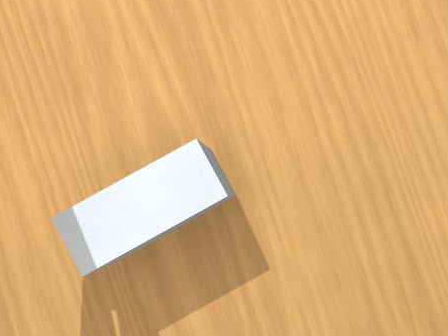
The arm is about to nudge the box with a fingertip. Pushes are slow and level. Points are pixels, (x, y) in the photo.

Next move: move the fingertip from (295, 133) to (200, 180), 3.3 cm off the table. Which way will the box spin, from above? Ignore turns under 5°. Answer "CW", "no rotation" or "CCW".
no rotation
